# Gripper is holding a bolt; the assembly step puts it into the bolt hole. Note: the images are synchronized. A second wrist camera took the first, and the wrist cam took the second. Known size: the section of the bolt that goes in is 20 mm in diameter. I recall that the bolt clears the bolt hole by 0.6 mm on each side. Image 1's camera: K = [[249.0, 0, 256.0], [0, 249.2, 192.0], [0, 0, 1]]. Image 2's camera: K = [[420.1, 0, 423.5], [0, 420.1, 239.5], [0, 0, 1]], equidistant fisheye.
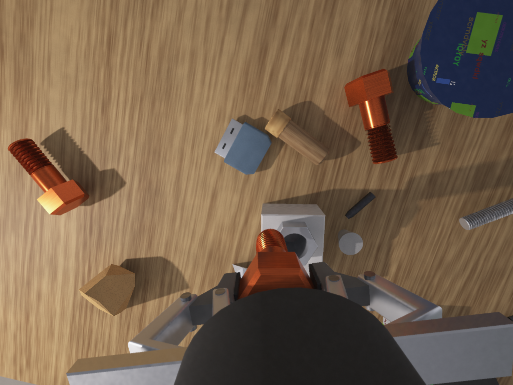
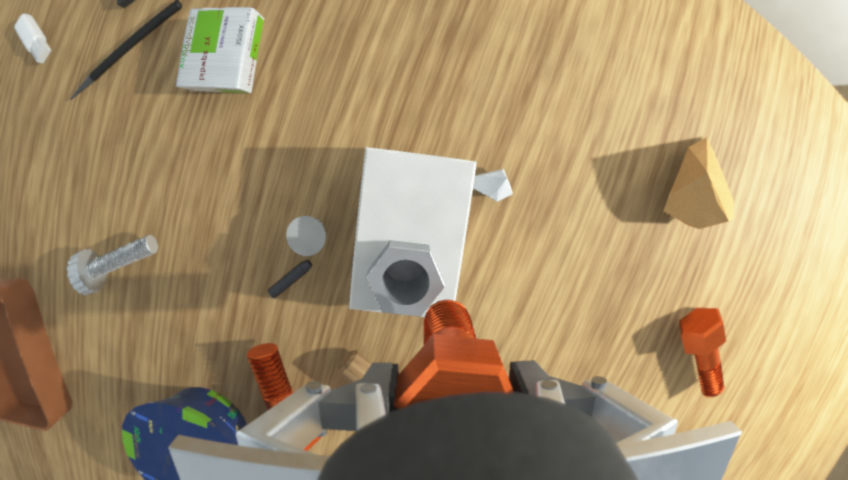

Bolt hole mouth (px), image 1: (294, 246)
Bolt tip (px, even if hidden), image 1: (270, 241)
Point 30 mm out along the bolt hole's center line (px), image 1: (298, 265)
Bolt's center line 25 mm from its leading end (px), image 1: (272, 257)
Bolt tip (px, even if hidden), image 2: (447, 320)
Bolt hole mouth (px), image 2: (405, 282)
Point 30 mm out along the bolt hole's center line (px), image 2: (406, 307)
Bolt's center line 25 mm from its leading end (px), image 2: (450, 346)
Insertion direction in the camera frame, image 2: [-0.05, -0.21, 0.98]
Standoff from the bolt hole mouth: 15.3 mm
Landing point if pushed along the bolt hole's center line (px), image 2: (443, 307)
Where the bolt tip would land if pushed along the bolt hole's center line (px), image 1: (270, 233)
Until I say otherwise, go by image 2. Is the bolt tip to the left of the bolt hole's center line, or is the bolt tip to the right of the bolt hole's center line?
Right
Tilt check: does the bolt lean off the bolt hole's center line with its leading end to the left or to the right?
Right
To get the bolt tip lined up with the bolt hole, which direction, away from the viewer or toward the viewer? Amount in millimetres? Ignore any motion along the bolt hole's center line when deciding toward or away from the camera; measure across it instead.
14.6 mm toward
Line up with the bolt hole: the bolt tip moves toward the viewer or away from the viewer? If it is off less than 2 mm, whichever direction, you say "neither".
Toward
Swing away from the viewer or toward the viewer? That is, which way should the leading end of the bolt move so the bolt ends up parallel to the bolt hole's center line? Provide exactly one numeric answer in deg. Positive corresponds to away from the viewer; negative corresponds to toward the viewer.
-1
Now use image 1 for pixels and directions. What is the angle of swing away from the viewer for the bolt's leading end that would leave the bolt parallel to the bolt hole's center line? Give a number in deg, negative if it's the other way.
1
